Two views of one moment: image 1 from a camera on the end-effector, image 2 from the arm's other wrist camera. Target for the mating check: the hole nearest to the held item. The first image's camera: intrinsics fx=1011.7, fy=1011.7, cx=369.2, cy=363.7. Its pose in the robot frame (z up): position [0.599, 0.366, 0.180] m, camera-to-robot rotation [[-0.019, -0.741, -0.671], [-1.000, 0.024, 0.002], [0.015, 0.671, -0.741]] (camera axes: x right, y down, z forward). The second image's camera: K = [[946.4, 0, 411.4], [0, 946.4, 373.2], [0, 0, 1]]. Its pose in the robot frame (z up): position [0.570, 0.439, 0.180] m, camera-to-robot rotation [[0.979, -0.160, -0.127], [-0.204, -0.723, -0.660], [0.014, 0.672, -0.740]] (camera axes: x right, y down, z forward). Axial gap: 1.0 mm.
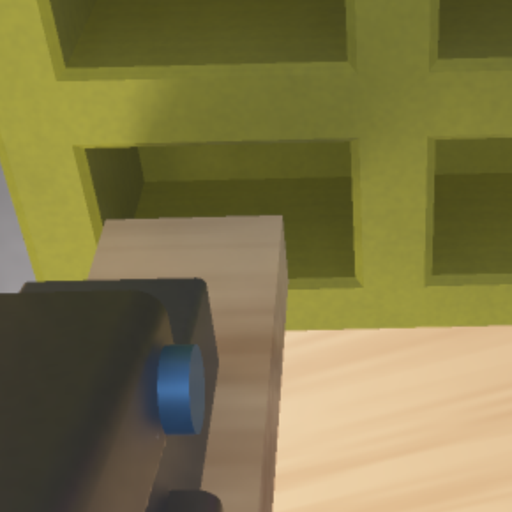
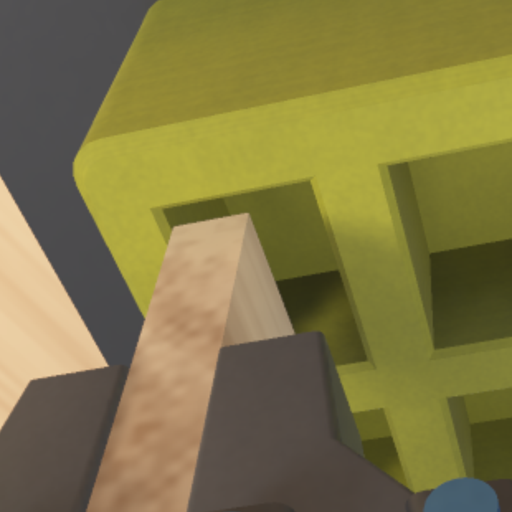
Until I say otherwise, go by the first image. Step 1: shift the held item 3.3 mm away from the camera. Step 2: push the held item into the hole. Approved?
No. That move goes the wrong way. Move the held item 3.3 mm towards the camera. Then slide it straight in.
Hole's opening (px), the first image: [226, 220]
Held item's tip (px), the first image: [199, 250]
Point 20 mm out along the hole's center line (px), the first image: [204, 356]
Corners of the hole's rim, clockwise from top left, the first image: [82, 152], [350, 146], [355, 281], [114, 287]
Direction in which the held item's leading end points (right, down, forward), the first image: [-0.02, -0.67, 0.74]
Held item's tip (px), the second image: [238, 284]
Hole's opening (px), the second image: [271, 294]
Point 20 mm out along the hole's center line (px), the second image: [250, 424]
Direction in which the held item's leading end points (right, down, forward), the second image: [-0.01, -0.67, 0.74]
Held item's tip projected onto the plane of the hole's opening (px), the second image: [239, 278]
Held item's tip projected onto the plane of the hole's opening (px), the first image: [200, 243]
